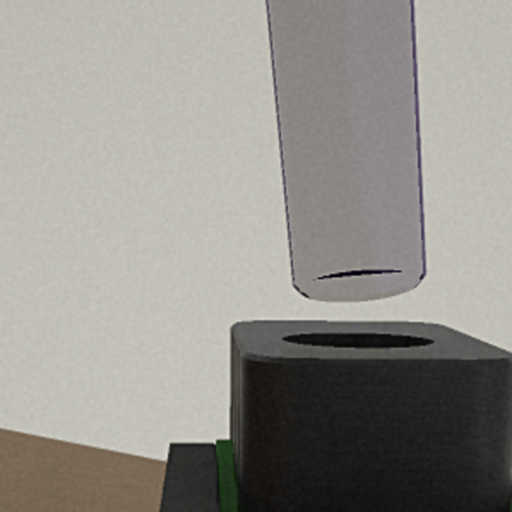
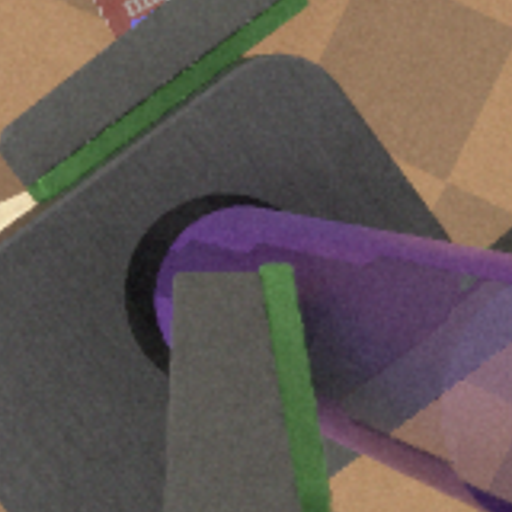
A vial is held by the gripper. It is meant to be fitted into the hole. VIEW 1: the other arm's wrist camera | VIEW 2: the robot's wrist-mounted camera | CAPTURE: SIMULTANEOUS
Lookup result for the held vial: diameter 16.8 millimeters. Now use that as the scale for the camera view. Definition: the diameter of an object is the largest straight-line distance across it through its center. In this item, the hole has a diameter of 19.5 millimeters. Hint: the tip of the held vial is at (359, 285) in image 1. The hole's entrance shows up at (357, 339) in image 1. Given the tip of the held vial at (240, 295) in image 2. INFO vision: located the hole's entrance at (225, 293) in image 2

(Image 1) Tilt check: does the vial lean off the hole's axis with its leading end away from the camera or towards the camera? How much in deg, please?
Away, 12.1°
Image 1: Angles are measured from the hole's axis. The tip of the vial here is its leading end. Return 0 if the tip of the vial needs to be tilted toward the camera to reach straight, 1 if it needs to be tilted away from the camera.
0
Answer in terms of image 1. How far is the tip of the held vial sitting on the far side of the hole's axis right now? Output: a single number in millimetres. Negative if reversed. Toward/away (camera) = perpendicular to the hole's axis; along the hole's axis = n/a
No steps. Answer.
-1.2
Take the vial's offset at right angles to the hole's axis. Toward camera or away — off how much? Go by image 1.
1.2 mm toward the camera.
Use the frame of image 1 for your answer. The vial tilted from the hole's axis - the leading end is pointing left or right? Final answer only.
Right
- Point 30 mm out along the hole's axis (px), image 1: (365, 94)
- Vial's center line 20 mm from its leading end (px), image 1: (348, 120)
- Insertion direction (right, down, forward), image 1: [-0.01, 0.98, 0.21]
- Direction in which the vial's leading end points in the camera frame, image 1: [0.11, 0.91, 0.40]
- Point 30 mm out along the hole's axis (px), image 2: (243, 332)
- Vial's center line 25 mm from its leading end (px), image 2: (327, 323)
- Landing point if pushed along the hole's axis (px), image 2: (236, 287)
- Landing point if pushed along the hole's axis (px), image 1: (357, 340)
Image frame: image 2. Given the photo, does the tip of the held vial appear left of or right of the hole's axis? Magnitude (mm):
Right, 1.1 mm
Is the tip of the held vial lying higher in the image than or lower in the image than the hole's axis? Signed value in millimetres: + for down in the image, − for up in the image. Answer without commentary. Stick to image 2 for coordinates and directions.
-0.6
